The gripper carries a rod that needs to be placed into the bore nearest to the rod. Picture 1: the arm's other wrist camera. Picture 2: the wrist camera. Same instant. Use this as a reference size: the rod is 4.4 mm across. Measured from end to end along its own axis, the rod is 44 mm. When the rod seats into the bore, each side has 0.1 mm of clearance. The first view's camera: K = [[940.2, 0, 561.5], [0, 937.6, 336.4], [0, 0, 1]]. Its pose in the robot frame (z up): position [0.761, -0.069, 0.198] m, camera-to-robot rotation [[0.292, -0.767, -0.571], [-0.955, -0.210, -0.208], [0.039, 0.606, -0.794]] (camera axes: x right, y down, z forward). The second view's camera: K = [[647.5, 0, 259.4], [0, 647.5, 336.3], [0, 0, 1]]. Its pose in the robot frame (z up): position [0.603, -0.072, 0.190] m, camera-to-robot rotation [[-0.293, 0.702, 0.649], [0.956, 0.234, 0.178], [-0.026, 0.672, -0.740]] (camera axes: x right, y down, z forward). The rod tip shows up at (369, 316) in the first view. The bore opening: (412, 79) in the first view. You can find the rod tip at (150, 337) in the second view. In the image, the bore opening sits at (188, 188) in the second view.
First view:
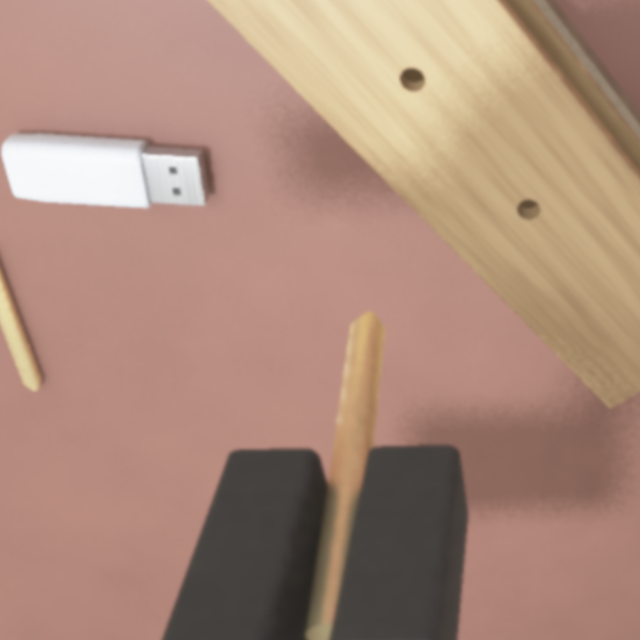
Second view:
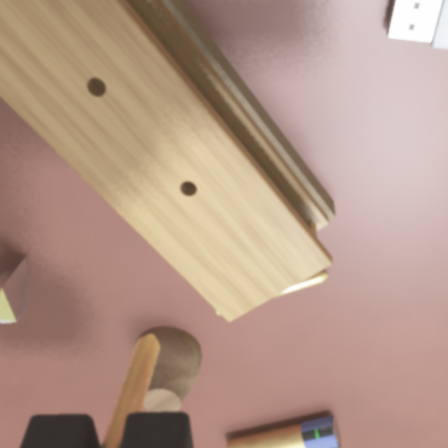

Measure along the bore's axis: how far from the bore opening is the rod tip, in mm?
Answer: 64.6 mm
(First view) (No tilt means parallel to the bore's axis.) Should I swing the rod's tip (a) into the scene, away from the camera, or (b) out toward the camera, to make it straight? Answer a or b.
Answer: a
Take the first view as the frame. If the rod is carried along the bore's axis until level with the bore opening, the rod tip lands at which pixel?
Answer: (413, 107)
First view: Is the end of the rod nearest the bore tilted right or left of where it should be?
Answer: left
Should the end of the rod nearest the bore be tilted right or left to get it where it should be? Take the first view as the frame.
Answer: right
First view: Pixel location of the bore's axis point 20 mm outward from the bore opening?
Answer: (401, 127)
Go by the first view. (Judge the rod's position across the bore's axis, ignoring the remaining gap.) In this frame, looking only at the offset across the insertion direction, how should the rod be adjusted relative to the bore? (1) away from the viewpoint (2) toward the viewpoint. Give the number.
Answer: 2
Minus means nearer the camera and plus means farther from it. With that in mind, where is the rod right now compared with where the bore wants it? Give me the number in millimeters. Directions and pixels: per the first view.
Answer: +5.0 mm
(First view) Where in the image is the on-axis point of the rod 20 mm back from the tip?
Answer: (354, 437)
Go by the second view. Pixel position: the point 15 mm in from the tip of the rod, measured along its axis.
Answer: (134, 389)
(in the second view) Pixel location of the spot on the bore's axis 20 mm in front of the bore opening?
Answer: (179, 230)
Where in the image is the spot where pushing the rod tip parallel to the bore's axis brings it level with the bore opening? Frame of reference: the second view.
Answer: (188, 171)
